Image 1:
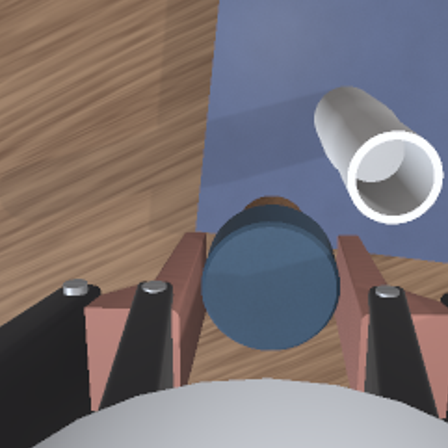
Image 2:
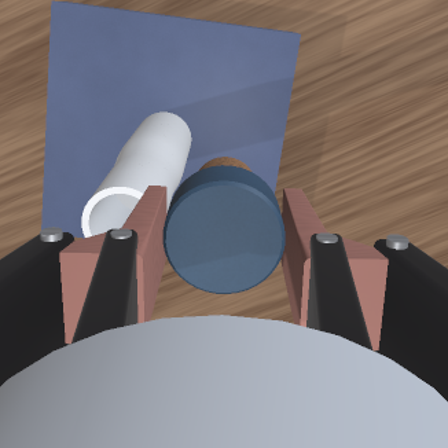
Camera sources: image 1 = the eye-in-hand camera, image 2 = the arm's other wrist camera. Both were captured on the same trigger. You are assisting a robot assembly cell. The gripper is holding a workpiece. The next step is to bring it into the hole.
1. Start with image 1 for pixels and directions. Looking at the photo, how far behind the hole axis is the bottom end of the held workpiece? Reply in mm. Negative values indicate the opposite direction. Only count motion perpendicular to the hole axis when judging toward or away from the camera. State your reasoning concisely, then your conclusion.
Image 1: leading end at (271, 229), hole at (395, 178)
Image 2: leading end at (224, 186), hole at (121, 224)
Let g be the gap along the axis, d the offset away from image 1's camera, and s the offset to the right in image 1
s ≈ -41.6 mm
In image 1 it looks -11.2 mm out along the axis: 0.3 g + 0.89 d + 0.34 s = -11.2
In image 2 it looks -27.5 mm out along the axis: 0.42 g - 0.63 d + 0.66 s = -27.5
Solving: g = 3.2 mm, d = 2.2 mm
=> 2.2

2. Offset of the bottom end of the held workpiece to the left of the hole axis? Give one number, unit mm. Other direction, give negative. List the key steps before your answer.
Leading end at (271, 229), hole at (395, 178)
Gap along the axis ≈ 3.2 mm
Pushed straight in, it lands at (272, 226)
Its miss has a component of 132.0 px to the left
Scale that way ≈ 3.17 px/mm
Offset = 132.0 / 3.17 = 41.6 mm
=> 41.6
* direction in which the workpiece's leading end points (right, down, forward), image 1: [0.01, -0.27, 0.96]
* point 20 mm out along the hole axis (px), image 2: (110, 247)
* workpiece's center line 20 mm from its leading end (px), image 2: (224, 206)
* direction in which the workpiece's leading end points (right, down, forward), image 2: [0.01, -0.27, 0.96]
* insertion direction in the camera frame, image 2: [0.01, -0.27, 0.96]
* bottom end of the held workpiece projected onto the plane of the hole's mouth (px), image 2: (225, 184)
